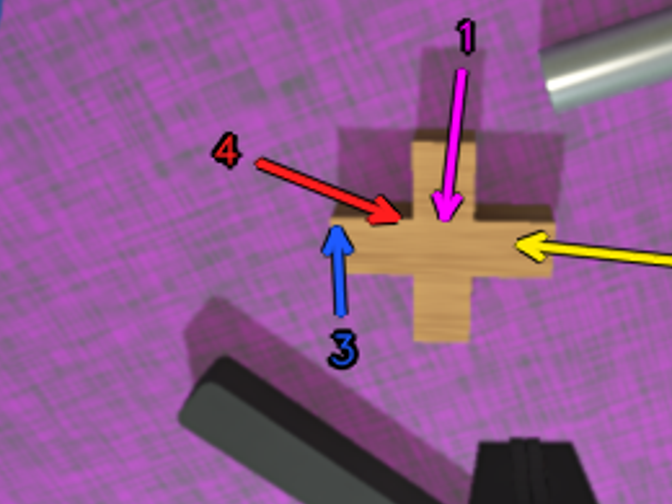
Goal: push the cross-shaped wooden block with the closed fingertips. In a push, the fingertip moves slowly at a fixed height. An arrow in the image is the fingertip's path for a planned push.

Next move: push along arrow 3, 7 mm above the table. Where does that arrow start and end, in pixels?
From (340, 313) to (336, 230)

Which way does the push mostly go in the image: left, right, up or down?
up

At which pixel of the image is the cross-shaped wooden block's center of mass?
(443, 238)

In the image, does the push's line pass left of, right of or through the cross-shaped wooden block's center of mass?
Left of it

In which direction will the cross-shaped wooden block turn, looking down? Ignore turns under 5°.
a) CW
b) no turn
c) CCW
a
